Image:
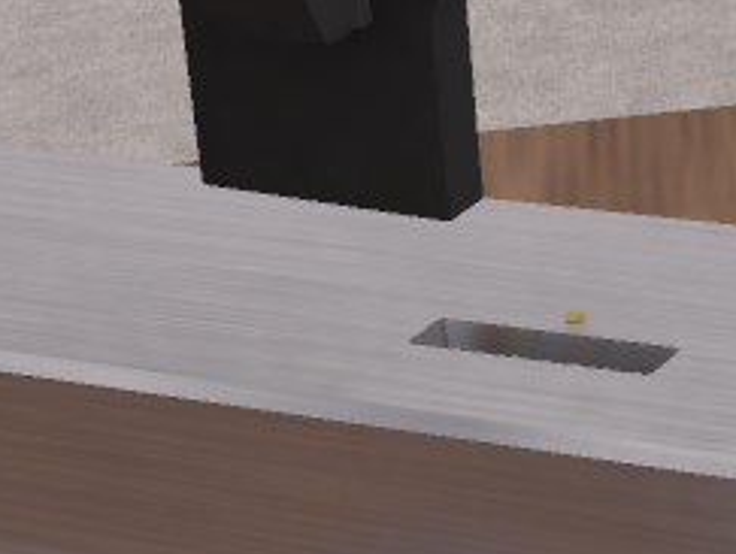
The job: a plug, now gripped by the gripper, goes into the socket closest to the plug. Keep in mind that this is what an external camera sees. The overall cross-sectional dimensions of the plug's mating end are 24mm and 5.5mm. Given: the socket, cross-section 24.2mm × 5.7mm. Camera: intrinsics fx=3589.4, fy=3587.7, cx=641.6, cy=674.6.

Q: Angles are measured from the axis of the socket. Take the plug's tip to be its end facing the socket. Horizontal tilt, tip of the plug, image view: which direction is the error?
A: Left
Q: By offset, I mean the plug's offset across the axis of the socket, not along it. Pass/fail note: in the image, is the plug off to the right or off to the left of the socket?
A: Off to the left
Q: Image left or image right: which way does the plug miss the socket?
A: Image left
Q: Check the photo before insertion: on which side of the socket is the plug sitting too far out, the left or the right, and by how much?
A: The left, 14.7 mm
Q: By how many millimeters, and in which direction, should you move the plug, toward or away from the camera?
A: 6.3 mm away from the camera
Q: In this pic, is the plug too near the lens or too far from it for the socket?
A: Too near
